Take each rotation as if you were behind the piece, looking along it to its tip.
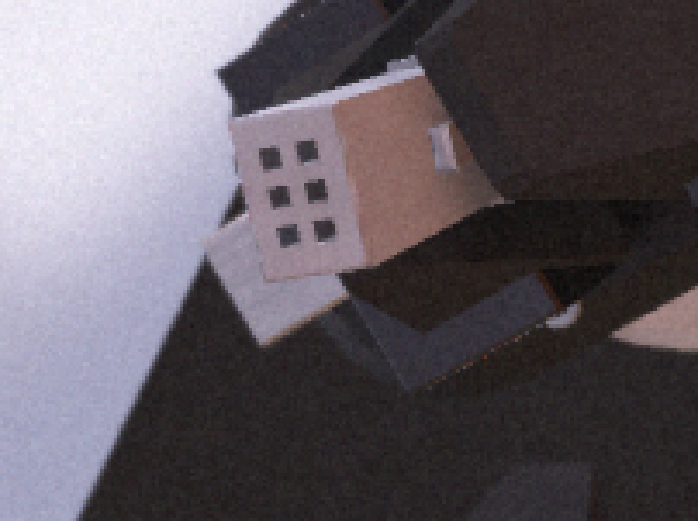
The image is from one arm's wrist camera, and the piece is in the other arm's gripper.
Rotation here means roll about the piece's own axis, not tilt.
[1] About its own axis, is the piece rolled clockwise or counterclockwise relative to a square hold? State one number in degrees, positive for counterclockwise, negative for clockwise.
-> 20
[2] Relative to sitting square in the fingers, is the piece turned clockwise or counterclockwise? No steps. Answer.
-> counterclockwise
